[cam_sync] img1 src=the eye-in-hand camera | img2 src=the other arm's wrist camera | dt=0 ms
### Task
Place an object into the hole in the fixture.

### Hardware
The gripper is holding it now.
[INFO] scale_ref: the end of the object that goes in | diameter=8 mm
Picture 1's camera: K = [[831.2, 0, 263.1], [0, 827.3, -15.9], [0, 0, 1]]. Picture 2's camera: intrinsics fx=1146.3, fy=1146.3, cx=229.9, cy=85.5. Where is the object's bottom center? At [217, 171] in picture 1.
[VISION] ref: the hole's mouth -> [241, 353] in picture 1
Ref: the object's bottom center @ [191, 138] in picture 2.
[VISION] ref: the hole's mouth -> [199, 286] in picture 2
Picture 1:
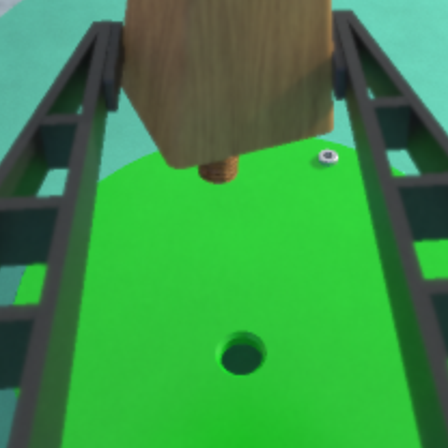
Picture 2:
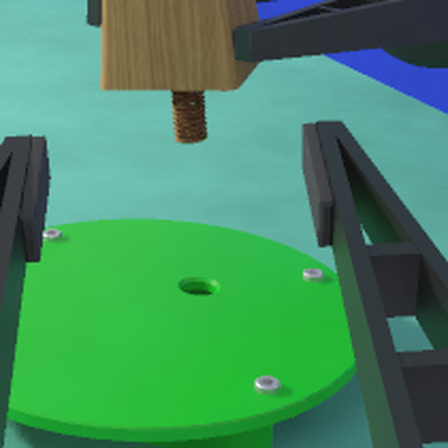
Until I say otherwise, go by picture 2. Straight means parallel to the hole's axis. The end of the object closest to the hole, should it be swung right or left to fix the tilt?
It should be swung left.
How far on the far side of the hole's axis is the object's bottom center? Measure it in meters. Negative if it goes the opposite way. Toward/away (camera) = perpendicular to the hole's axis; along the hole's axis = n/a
-0.0096
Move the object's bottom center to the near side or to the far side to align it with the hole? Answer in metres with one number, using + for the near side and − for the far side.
-0.0096
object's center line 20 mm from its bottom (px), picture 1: [222, 84]
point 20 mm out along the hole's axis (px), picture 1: [237, 289]
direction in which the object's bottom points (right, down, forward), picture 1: [-0.07, 0.90, 0.44]
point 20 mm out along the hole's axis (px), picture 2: [202, 211]
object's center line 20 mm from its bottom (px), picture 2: [184, 55]
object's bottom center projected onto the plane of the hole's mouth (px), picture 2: [183, 302]
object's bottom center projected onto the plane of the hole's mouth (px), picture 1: [226, 314]
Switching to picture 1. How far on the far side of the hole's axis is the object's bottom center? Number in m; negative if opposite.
0.0099
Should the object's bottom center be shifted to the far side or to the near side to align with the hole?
near side
